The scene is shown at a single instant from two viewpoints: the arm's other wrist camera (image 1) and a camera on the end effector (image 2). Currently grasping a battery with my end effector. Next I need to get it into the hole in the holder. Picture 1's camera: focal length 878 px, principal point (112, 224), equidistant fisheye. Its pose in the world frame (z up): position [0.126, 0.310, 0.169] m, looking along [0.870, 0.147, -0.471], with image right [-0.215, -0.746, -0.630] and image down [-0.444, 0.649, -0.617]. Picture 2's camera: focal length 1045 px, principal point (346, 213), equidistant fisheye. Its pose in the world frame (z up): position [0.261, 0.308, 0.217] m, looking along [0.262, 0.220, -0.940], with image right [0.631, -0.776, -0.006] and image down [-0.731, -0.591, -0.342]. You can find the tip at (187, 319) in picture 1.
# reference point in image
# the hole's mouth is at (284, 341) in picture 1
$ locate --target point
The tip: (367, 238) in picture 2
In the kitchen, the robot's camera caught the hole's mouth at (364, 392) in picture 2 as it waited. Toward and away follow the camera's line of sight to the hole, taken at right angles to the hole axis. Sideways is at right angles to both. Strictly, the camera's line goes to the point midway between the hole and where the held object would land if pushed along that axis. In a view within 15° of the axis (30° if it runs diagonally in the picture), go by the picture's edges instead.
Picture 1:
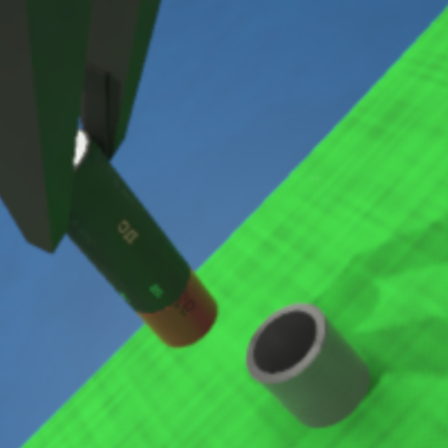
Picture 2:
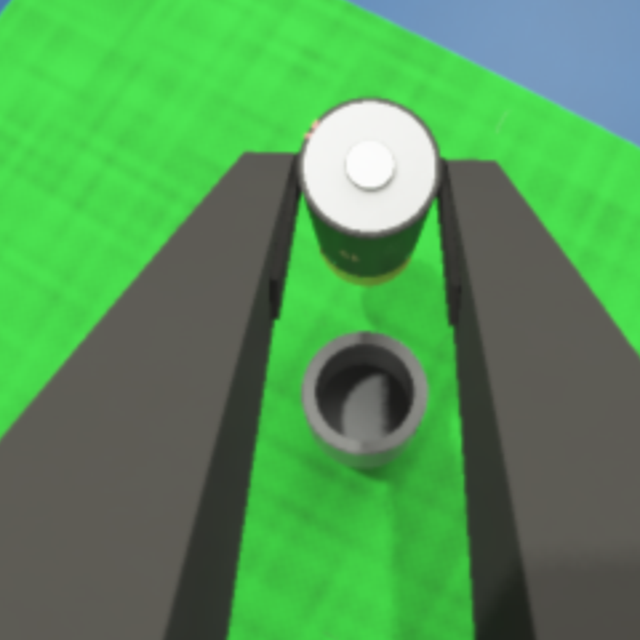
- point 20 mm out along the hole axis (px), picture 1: (240, 295)
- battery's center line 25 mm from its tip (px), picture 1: (142, 264)
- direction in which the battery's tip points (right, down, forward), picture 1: [0.50, 0.61, 0.61]
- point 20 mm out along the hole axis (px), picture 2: (365, 371)
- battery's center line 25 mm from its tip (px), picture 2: (367, 216)
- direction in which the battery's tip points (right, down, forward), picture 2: [0.01, 0.16, 0.99]
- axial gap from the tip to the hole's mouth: 8.5 mm
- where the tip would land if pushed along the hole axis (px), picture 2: (366, 252)
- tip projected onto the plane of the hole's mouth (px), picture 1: (206, 337)
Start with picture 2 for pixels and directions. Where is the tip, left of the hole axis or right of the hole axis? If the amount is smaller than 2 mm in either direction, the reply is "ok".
ok
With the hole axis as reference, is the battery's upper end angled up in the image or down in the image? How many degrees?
down, 11°
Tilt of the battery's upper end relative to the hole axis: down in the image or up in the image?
down
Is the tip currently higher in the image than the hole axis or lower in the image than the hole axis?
higher
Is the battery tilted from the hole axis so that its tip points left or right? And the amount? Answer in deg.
0°
